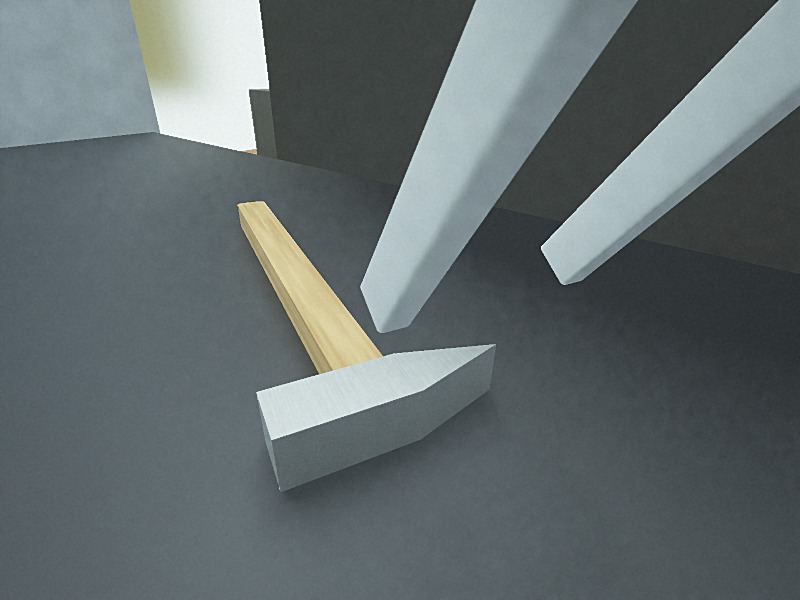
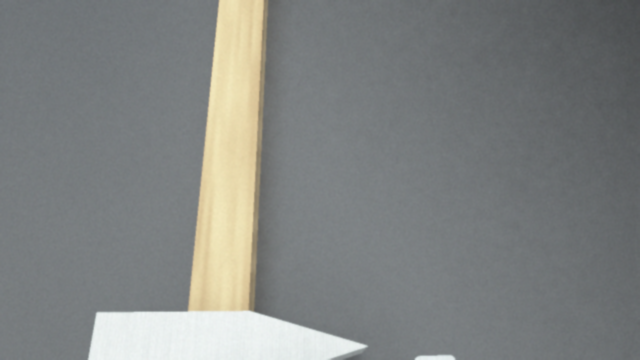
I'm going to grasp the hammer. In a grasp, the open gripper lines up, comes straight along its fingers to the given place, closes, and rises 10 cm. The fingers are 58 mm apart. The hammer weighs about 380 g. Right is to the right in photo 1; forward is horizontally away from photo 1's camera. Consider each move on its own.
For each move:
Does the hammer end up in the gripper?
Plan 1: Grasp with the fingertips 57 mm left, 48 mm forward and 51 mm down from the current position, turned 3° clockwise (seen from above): Yes
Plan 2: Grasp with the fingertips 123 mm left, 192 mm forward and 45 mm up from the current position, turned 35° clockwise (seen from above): No
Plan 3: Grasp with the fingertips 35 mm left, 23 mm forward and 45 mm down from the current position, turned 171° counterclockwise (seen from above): Yes
